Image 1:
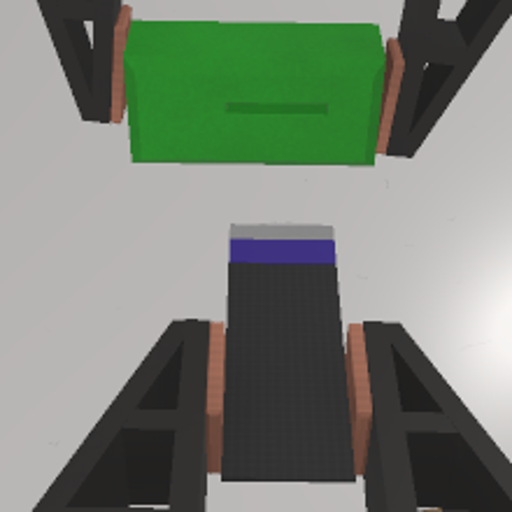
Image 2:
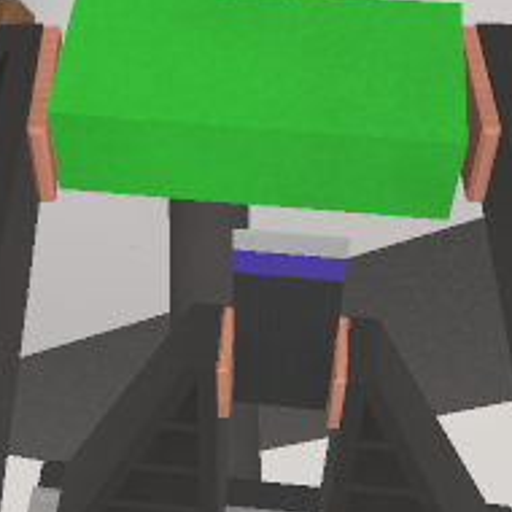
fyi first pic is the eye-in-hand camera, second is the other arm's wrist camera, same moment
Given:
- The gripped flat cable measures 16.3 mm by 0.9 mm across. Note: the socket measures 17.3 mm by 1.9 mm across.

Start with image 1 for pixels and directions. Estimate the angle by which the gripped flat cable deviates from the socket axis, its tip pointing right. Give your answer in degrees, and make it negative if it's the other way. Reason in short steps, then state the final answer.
Tip at [281, 226]
50 mm back along its center line: [287, 462]
If it were straight, that would be at [287, 462]
The difference has a component of 0.0 px left
At about 8.12 px/mm, that's 0.0 / 8.12 = 0.0 mm
Its rear end leans asin(0.0 / 50) = 0° that way
Answer: 0
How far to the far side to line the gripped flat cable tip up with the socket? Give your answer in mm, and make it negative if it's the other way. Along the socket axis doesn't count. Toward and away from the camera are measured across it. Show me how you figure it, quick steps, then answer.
Image 1: tip at [281, 226], socket at [276, 109]
Image 2: tip at [291, 235], socket at [290, 160]
Let g be the gap along the axis, d the offset away from image 1's camera, and s the offset to the right in image 1
s ≈ 0.4 mm
In image 1 it looks 17.9 mm out along the axis: 0.48 g + 0.88 d = 17.9
In image 2 it looks 10.5 mm out along the axis: 0.61 g - 0.79 d + 0.05 s = 10.5
Solving: g = 25.5 mm, d = 6.4 mm
Answer: -6.4
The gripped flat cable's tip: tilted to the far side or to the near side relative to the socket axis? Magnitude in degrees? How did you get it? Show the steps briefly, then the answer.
If it were straight, the gripped flat cable would be seen about 35° from end-on
It's seen about 35° from end-on
Its rear end leans 35 - 35 = 0°
Answer: 0 degrees
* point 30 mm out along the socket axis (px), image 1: [278, 208]
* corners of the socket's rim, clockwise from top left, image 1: [226, 104], [326, 105], [326, 115], [226, 114]
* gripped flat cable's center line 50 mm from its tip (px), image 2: [279, 397]
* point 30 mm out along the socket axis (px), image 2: [281, 291]
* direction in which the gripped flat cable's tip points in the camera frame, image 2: [-0.01, -0.64, -0.77]
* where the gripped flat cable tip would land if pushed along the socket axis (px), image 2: [299, 119]
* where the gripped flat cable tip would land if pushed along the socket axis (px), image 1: [279, 142]
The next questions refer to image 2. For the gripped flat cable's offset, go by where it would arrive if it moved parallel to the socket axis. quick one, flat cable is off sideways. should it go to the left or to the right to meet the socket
to the left
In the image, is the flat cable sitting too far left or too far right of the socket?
Right
